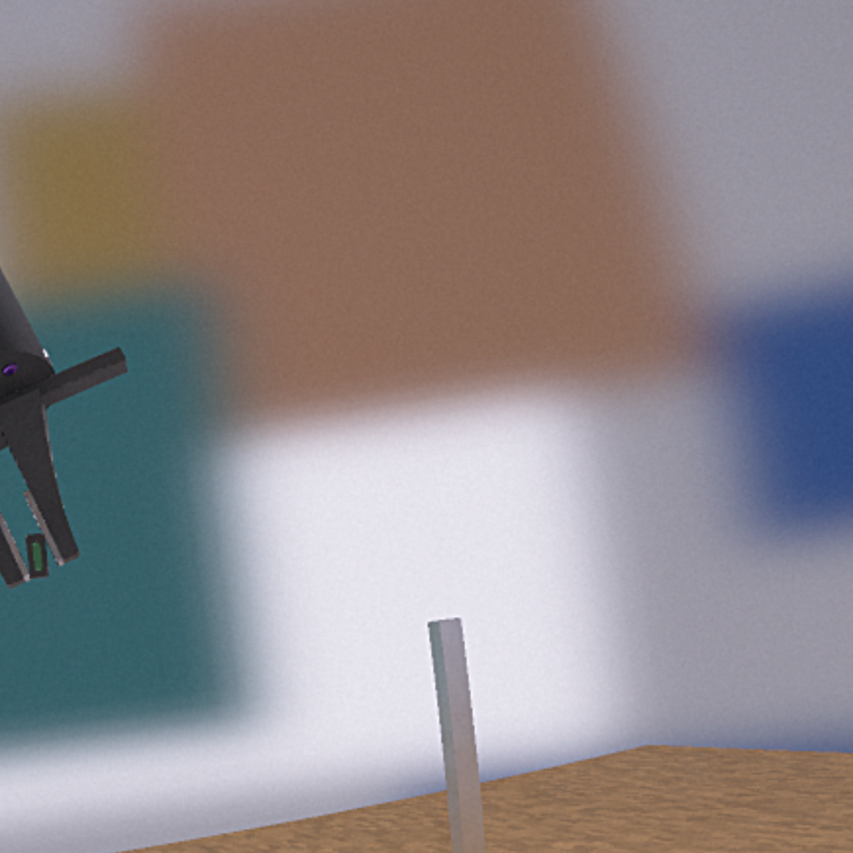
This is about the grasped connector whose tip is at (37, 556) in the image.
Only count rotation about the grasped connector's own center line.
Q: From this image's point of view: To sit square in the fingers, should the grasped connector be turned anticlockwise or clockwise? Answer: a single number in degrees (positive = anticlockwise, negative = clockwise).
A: 18.2
